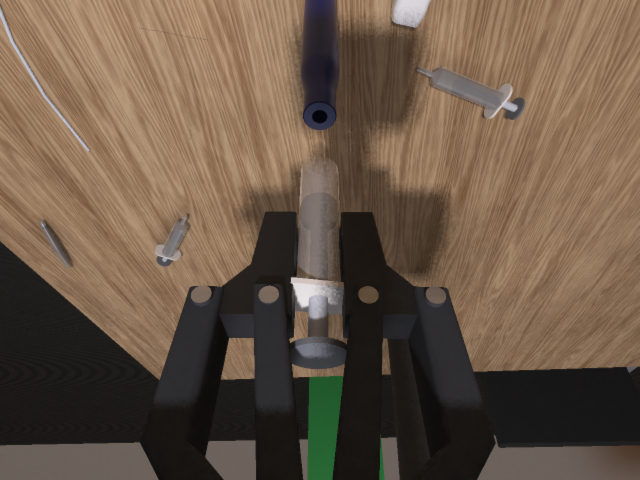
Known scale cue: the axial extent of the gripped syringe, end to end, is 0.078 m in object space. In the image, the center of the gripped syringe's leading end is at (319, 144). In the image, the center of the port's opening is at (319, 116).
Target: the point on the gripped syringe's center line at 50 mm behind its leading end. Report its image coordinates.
(318, 259)
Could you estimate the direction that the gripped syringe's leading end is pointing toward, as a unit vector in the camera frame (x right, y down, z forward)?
[0.01, -0.77, 0.63]
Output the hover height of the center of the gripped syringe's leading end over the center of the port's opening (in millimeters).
11 mm
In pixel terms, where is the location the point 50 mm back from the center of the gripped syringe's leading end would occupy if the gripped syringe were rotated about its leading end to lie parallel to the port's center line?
(319, 260)
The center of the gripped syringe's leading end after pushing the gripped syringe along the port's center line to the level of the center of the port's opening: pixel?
(319, 125)
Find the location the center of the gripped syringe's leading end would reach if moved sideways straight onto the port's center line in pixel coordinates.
(319, 135)
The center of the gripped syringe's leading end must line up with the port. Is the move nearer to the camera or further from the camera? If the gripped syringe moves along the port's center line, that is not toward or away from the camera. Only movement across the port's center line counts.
nearer
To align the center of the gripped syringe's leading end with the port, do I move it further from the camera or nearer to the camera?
nearer
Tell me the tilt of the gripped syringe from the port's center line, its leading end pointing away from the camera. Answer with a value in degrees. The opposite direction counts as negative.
0
